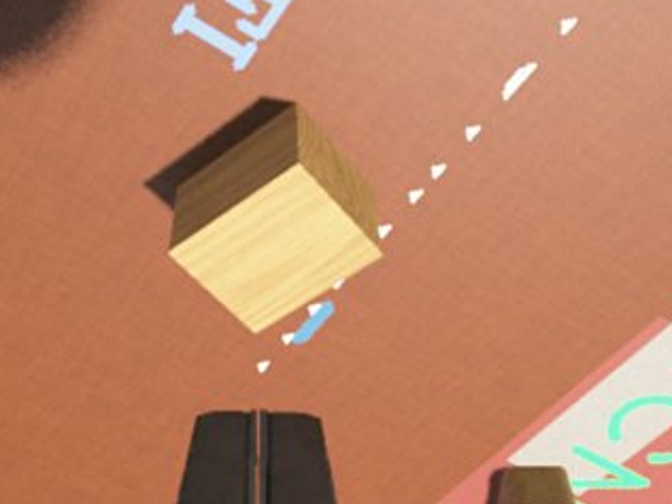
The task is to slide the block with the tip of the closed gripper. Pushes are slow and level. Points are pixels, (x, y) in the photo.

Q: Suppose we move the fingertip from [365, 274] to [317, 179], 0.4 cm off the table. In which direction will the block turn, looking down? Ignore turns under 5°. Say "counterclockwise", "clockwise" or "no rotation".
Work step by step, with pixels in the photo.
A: In the photo, it goes mostly up.
The center of mass is at [275, 219]. Projected to the push's height, it's at [275, 198].
The push's line passes right of the center of mass.
Pushing up, right of the center of mass, turns it counterclockwise.
Answer: counterclockwise
